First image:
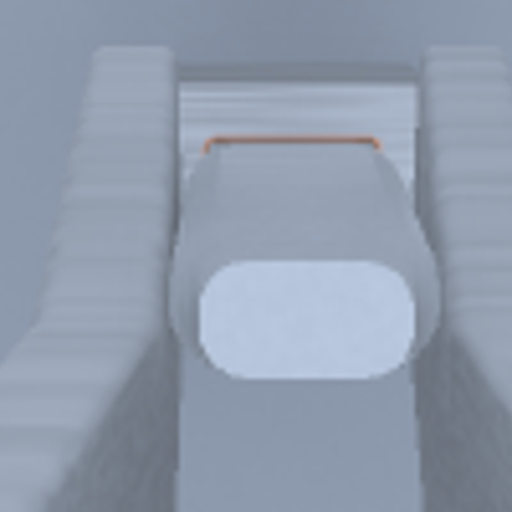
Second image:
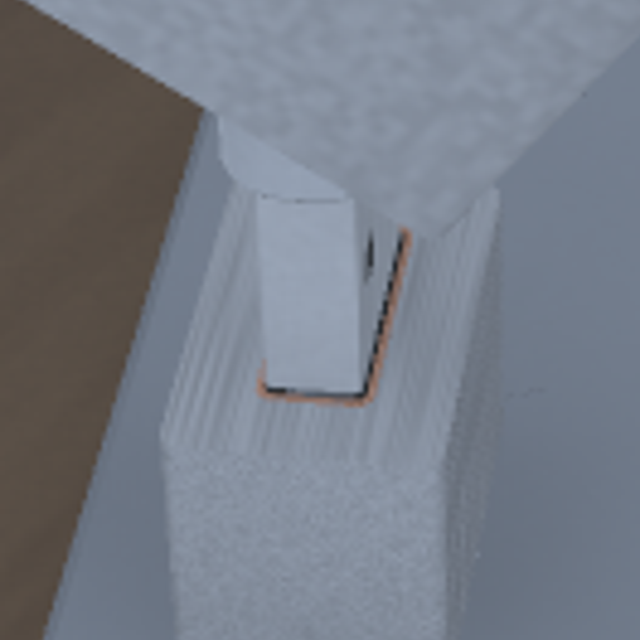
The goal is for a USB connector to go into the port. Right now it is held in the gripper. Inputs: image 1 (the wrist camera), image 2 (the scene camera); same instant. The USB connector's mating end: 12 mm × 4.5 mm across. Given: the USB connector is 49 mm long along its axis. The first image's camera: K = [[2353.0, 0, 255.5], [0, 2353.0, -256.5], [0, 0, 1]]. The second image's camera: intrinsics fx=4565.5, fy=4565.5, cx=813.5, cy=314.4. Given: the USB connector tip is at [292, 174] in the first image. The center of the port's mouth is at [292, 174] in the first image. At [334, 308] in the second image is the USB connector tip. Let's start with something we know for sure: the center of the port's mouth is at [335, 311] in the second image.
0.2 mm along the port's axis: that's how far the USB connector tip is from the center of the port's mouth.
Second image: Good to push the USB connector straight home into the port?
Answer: Yes. It's lined up and straight, so guide it straight in.
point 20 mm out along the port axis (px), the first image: [298, 222]
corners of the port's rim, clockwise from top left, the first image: [208, 141], [377, 141], [377, 207], [208, 207]
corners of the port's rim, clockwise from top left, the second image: [307, 223], [406, 231], [365, 402], [262, 393]
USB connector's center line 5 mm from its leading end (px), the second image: [330, 226]
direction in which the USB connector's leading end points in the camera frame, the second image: [-0.04, 0.76, 0.65]
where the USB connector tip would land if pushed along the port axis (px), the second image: [334, 311]
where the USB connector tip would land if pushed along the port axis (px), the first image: [291, 173]
